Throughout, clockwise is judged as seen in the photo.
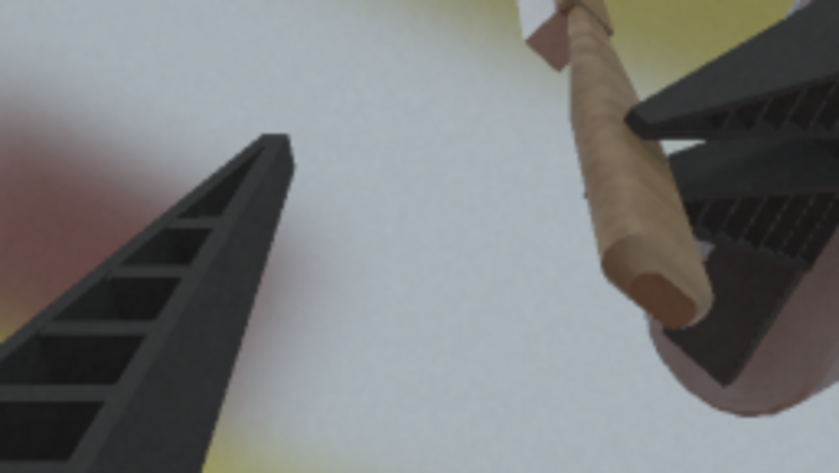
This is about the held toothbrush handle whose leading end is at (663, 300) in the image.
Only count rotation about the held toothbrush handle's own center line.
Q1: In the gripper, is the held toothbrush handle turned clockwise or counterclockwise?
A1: Clockwise
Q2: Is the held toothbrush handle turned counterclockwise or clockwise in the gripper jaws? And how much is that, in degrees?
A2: Clockwise, 20°
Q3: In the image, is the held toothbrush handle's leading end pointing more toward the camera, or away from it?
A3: Toward
